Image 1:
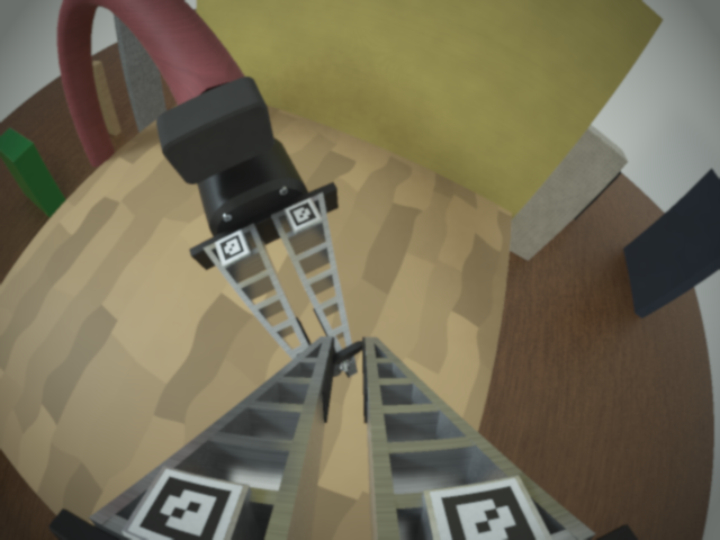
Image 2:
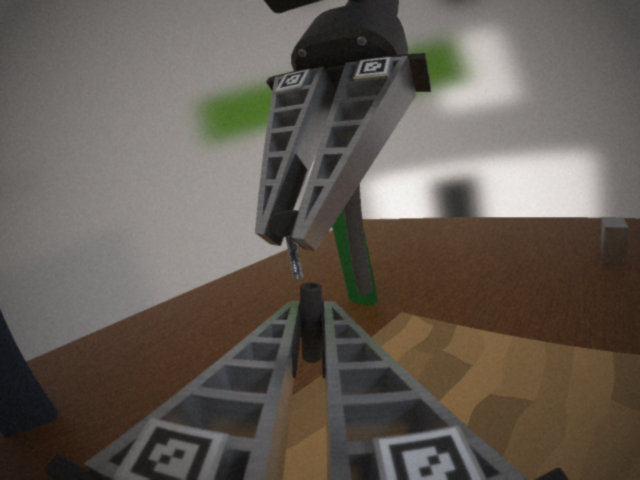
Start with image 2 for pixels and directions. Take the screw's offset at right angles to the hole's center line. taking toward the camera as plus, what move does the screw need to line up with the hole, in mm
+4.8 mm

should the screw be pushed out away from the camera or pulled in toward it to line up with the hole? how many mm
pulled in toward the camera, 4.8 mm

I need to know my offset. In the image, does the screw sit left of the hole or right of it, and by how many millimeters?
Left of it, 5.0 mm

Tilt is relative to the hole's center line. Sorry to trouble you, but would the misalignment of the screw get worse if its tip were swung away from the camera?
Yes

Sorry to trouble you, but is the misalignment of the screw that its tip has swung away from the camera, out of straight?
Yes

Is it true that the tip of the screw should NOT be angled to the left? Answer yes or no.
no
